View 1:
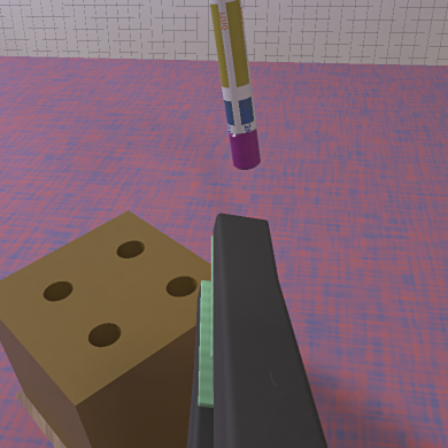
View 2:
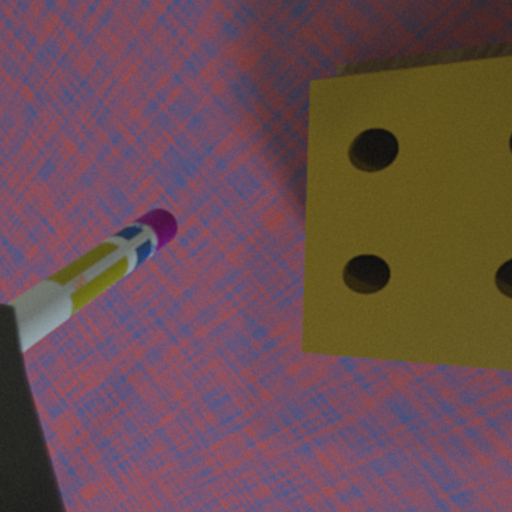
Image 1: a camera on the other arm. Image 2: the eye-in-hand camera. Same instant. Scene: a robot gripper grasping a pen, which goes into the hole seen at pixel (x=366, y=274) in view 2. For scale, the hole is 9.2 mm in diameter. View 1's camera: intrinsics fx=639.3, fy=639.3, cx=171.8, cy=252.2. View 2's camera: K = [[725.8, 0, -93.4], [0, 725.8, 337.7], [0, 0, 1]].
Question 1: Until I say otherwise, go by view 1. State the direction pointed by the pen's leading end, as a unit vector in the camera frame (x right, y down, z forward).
[0.18, 0.86, 0.48]

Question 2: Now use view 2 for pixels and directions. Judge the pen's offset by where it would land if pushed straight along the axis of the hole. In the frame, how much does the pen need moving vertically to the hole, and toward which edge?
8 mm, toward the bottom edge

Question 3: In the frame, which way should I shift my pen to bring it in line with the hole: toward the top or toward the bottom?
bottom

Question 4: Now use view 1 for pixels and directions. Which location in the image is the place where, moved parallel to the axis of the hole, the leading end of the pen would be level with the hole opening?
x=252, y=211

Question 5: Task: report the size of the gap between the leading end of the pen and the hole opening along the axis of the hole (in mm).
17

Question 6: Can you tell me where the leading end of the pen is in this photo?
x=247, y=165

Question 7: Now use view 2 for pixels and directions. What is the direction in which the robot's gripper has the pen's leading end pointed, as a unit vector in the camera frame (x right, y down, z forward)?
[0.65, -0.40, 0.65]

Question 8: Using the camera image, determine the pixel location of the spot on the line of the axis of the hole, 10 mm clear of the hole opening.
x=358, y=285

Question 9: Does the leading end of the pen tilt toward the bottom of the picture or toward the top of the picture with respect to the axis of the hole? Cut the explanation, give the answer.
Up

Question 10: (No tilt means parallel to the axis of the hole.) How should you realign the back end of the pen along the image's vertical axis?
Tilt it up

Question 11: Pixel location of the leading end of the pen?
x=161, y=225

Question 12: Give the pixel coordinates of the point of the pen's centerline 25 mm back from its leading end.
x=111, y=260

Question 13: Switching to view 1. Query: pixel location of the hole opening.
x=130, y=249

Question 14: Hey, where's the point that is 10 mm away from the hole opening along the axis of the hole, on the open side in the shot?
x=124, y=223

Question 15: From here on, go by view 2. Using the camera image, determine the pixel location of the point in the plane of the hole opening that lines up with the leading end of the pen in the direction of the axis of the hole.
x=186, y=212

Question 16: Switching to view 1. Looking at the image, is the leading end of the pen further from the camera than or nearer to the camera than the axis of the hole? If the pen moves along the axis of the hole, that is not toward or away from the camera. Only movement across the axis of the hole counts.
Further
